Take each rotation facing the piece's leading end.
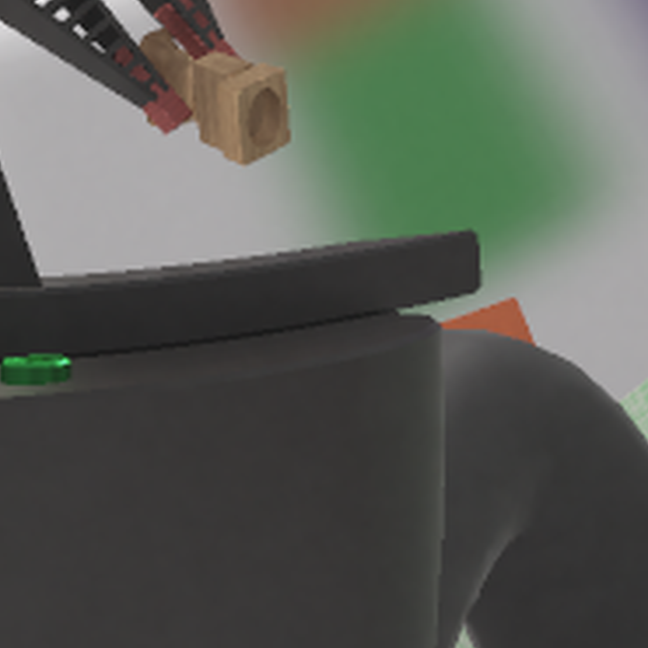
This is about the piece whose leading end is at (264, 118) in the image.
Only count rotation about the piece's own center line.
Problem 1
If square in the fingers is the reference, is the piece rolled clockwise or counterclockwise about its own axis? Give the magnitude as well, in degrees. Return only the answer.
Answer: clockwise, 18.8°
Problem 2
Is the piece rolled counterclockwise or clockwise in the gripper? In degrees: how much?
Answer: clockwise, 18.8°
